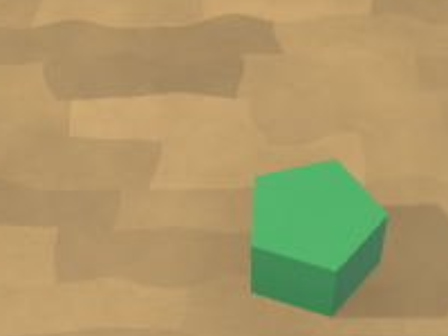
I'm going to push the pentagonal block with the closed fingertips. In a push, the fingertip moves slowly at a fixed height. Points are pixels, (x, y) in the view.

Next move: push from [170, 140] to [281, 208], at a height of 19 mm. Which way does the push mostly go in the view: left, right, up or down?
right

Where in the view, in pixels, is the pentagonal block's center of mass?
[311, 236]

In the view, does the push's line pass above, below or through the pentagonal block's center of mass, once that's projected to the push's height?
Through it

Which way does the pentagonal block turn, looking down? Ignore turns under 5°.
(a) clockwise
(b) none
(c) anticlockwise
b
